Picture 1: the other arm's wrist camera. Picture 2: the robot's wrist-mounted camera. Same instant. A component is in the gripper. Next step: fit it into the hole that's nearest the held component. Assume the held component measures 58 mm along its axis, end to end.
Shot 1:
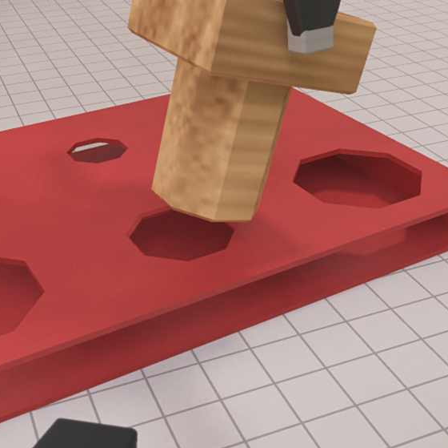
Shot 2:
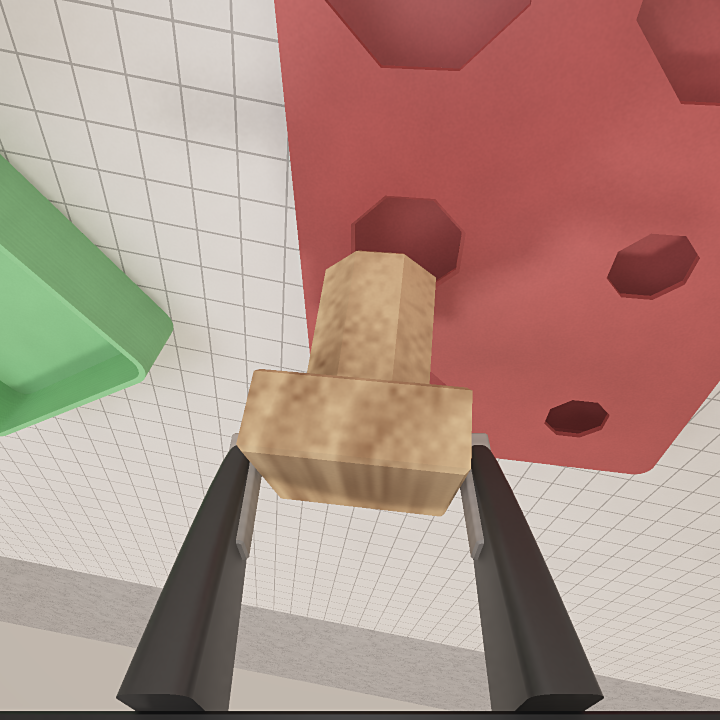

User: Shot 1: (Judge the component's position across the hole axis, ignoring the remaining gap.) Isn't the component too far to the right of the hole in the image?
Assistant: Yes
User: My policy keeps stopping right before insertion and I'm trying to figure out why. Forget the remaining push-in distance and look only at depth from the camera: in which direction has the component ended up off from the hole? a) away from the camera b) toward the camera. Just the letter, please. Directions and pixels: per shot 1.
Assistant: b
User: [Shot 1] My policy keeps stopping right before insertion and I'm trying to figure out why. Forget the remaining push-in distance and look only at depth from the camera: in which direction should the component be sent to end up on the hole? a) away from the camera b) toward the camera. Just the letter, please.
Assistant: a
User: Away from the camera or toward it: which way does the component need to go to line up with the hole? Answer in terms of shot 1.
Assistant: away
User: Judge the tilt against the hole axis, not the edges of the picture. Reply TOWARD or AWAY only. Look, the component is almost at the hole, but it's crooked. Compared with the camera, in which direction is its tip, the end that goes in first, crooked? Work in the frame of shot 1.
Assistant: TOWARD
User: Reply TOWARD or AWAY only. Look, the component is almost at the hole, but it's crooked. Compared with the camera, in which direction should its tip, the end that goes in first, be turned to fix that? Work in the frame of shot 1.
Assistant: AWAY
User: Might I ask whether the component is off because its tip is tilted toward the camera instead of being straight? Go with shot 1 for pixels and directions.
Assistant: Yes
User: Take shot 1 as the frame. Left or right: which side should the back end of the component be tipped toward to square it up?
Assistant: Left
